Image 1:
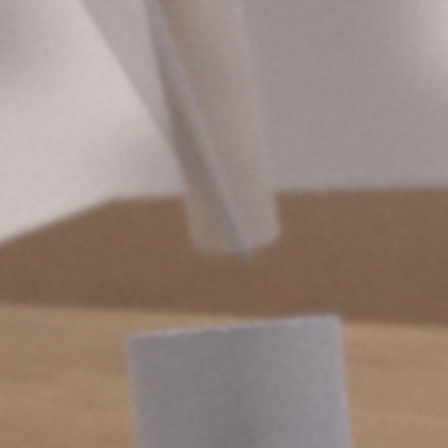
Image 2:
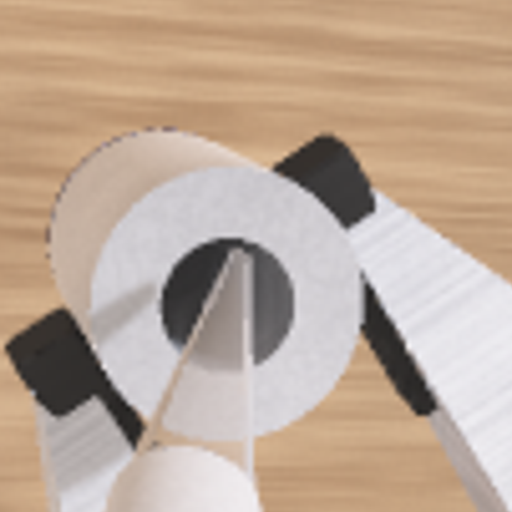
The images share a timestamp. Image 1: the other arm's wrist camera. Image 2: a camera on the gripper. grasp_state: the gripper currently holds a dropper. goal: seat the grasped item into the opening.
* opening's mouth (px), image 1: (233, 326)
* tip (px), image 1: (247, 260)
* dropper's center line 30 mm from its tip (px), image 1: (130, 20)
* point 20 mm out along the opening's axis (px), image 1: (215, 149)
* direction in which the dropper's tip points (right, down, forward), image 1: [0.43, 0.89, 0.17]
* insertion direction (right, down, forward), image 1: [0.09, 0.99, 0.07]
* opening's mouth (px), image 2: (228, 306)
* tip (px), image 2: (239, 259)
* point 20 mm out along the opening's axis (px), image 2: (272, 347)
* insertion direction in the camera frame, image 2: [-0.17, -0.23, 0.96]
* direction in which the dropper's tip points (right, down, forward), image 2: [0.10, -0.48, 0.87]
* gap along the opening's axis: 7.6 mm
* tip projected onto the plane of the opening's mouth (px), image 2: (223, 247)
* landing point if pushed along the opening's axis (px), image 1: (253, 323)

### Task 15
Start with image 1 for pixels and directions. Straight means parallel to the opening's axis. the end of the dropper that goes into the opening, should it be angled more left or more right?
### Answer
left

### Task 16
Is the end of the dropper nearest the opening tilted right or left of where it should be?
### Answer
right

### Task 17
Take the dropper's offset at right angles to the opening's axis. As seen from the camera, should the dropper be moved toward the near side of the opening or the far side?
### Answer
near

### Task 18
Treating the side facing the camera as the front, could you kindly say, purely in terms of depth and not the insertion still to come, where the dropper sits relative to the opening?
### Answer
Behind it

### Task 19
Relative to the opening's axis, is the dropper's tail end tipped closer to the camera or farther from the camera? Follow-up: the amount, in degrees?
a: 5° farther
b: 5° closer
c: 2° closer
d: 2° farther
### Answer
b

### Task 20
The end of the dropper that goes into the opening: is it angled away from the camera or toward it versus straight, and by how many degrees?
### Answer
Away from the camera, 5°
